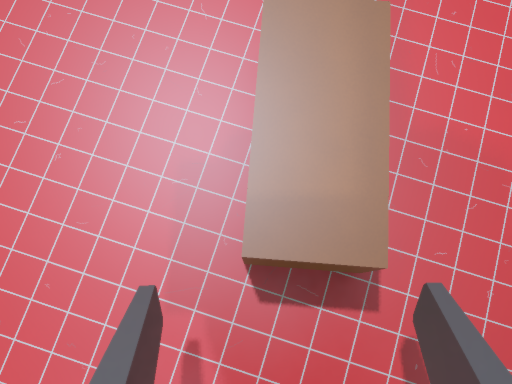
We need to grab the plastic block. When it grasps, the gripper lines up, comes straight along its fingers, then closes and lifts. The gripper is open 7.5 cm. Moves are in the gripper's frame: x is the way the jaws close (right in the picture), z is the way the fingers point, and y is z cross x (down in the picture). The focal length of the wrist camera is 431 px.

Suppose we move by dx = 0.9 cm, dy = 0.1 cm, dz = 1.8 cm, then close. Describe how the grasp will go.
It's held firmly, and lifts cleanly.
